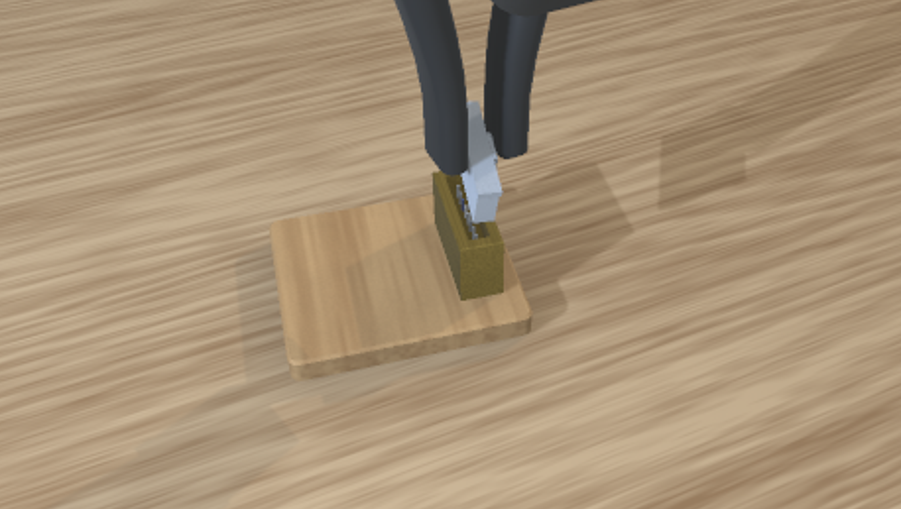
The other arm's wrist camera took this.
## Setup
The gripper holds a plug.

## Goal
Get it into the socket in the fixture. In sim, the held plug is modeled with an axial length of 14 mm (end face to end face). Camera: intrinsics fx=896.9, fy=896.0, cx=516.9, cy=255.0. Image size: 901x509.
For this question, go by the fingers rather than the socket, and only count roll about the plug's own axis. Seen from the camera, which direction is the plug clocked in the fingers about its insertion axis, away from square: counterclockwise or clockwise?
clockwise
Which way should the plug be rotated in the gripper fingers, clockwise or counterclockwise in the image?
Counterclockwise
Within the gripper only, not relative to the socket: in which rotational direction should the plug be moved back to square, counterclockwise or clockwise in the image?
Counterclockwise
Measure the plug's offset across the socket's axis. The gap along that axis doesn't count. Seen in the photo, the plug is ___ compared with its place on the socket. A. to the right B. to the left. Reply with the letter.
A
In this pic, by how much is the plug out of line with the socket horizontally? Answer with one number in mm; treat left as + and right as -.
-2 mm
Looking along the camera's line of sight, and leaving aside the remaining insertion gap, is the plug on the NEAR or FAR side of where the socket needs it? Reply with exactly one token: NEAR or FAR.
NEAR
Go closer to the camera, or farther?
Farther.
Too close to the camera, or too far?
Too close.
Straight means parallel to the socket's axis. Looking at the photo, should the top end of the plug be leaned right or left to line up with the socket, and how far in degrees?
Left, 6°
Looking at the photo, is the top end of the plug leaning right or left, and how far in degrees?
Right, 6°
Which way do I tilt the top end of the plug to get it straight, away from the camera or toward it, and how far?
Away from the camera, 15 degrees
